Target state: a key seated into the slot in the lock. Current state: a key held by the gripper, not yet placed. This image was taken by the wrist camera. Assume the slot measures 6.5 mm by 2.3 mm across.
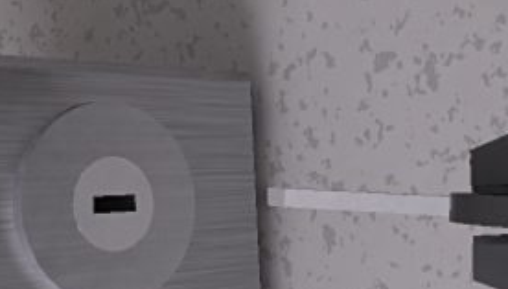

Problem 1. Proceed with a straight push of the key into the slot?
Not yet. Swing the key's tail end 5.1° up in the image and 19.7° towards the camera, pivoting on its leading end. Move the key 4 mm away from the camera. Then guide it straight in.
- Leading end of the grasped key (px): (271, 196)
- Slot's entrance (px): (114, 203)
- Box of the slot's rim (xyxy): [92, 194, 136, 214]
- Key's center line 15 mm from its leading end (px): (401, 203)
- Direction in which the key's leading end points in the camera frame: [-0.97, -0.05, 0.24]
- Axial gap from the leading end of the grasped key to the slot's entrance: 33 mm
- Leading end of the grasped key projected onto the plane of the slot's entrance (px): (84, 204)
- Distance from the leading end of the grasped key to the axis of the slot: 4 mm
